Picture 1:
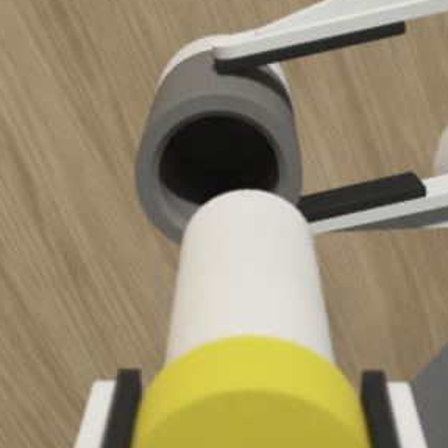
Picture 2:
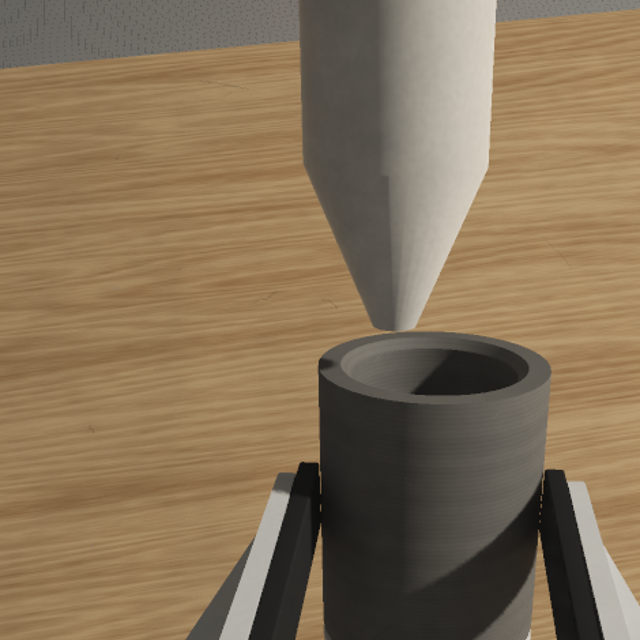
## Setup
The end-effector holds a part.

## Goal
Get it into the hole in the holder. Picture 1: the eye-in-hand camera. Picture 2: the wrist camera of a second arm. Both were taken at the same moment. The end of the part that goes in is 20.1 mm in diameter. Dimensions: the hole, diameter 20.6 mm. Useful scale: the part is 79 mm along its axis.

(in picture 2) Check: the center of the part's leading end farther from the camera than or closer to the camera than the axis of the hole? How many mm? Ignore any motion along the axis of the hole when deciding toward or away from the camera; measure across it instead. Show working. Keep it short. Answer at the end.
Picture 2: tip at (394, 325), hole at (434, 363)
Picture 1: tip at (247, 211), hole at (218, 177)
Let g be the gap along the axis, d the offset away from picture 2's camera, and s the offset to the right in picture 2
s ≈ -5.0 mm
In picture 2 it looks 4.3 mm out along the axis: 0.95 g + 0.31 d + 0.01 s = 4.3
In picture 1 it looks 5.1 mm across the axis (right is positive): -0.96 d - 0.29 s = 5.1
Solving: g = 5.8 mm, d = -3.8 mm
Final answer: Closer, 3.8 mm
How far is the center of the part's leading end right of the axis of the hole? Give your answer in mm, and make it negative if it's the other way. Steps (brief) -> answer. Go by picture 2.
Tip at (394, 325), hole at (434, 363)
Gap along the axis ≈ 5.8 mm
Pushed straight in, it lands at (393, 372)
Its miss has a component of 41.1 px left
Scale that way ≈ 8.3 px/mm
Offset = 41.1 / 8.3 = 5.0 mm
Final answer: -5.0
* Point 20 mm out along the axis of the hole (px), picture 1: (215, 219)
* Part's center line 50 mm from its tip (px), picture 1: (249, 355)
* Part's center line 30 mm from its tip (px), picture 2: (397, 45)
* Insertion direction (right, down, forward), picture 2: [-0.03, 0.93, 0.37]
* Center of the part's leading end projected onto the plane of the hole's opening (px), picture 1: (247, 199)
